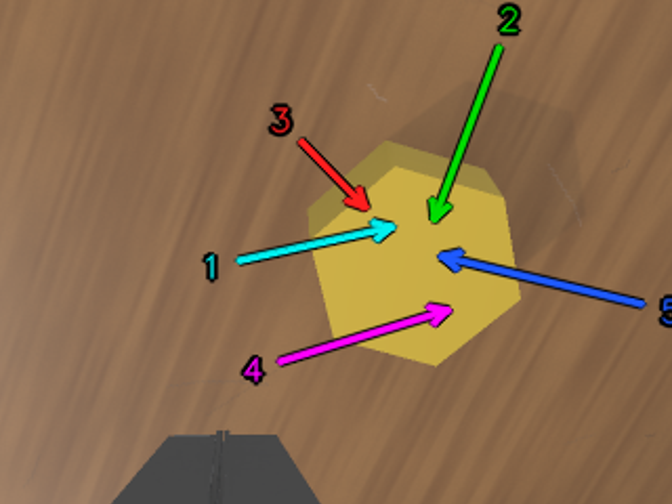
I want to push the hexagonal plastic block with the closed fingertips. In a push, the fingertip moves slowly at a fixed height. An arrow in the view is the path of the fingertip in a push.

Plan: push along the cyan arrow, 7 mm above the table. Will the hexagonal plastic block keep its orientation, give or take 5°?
No.
